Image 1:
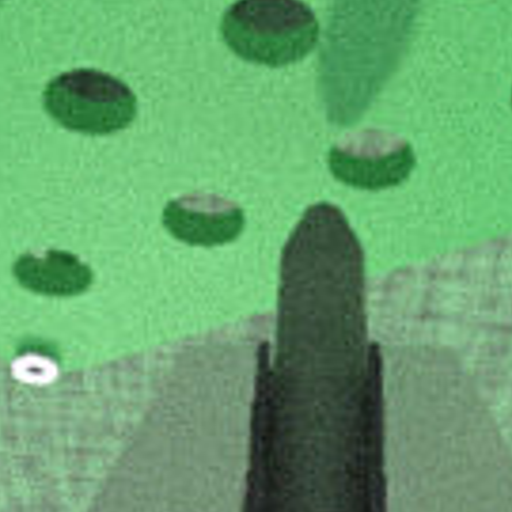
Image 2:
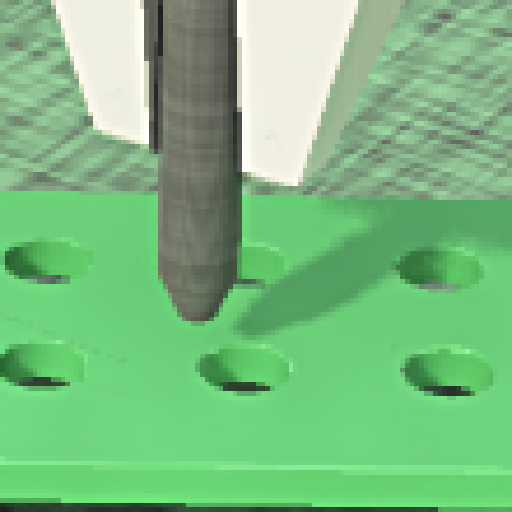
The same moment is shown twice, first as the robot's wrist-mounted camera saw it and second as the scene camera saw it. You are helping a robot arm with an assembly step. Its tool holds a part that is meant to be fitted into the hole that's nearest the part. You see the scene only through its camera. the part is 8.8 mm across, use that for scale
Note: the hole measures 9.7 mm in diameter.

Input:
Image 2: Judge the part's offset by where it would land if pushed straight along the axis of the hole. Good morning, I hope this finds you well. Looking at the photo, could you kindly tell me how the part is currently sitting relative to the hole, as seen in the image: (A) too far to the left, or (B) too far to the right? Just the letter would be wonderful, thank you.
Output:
A

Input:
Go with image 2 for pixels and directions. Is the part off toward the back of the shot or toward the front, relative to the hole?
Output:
Toward the back

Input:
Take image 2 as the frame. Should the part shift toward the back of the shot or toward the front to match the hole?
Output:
Toward the front

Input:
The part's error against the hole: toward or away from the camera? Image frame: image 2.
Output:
Away
